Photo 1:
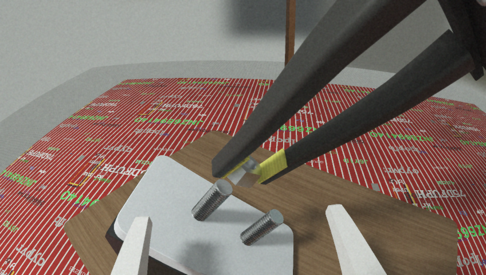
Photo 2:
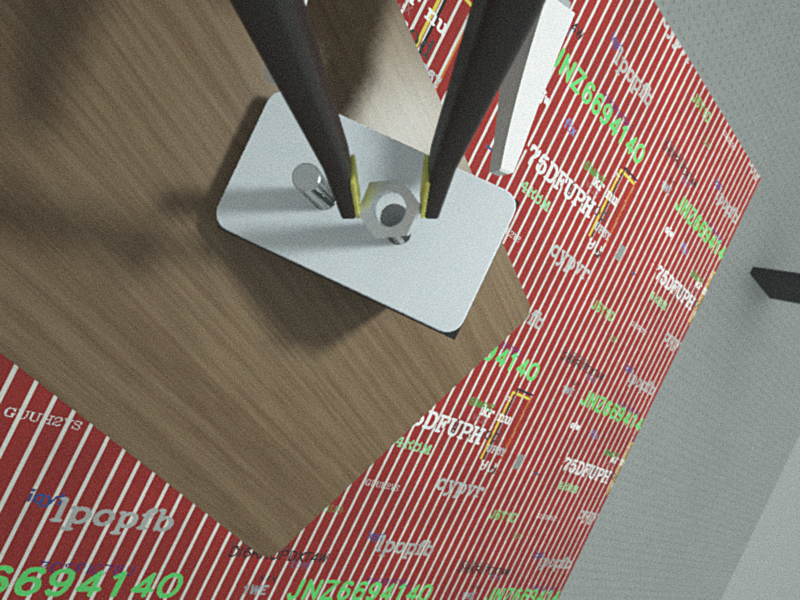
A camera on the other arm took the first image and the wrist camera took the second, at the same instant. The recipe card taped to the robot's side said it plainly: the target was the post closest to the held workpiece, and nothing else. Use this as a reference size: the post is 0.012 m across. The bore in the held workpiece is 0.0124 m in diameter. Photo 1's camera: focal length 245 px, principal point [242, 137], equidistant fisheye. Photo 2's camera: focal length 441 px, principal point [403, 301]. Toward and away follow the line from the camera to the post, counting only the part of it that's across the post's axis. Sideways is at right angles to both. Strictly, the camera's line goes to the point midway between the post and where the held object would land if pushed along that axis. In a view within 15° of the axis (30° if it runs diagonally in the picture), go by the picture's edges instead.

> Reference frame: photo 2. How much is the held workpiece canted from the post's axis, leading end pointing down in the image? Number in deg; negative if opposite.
-10

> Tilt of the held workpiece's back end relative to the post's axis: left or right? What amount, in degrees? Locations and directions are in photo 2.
4° left

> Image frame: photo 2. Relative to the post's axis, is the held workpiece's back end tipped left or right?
left

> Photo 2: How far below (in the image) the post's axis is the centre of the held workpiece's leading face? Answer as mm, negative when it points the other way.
-0.1
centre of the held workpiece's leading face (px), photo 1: [236, 174]
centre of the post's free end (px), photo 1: [224, 186]
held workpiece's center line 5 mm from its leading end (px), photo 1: [241, 168]
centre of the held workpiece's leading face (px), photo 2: [392, 210]
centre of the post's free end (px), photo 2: [394, 217]
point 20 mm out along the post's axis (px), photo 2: [391, 206]
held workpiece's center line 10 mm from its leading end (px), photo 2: [388, 208]
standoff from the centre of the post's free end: 12.7 mm
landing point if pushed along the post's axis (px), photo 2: [394, 217]
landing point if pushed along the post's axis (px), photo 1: [224, 187]
